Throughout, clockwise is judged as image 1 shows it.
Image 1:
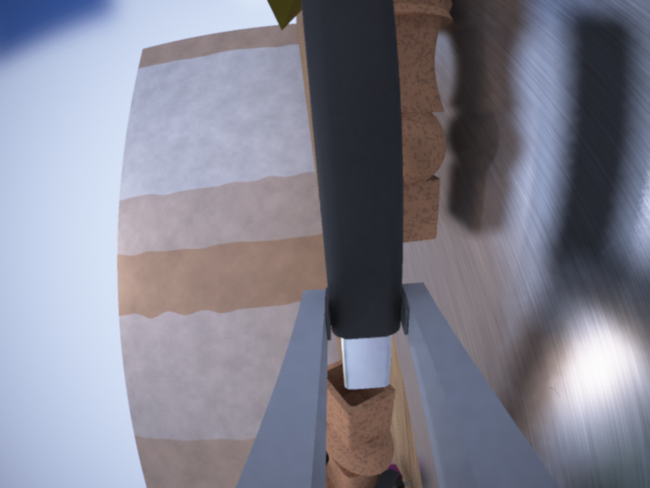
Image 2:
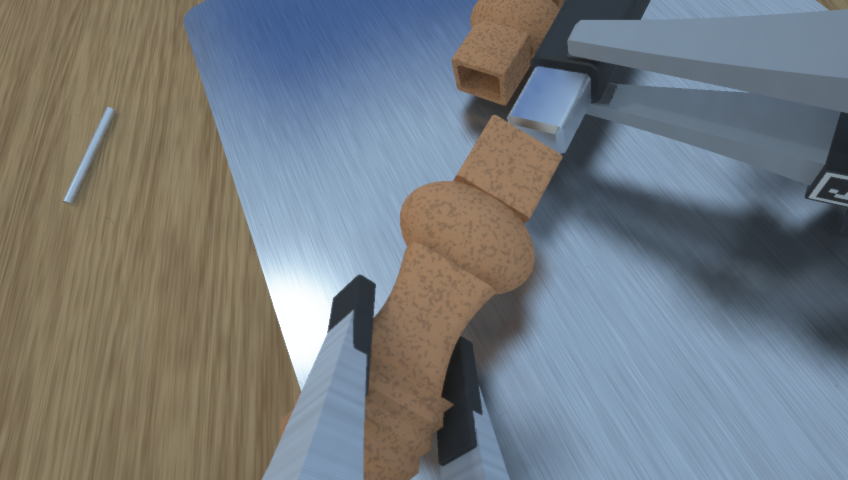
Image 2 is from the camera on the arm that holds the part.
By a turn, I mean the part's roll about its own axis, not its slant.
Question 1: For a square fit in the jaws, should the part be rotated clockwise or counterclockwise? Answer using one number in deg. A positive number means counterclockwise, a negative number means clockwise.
+25
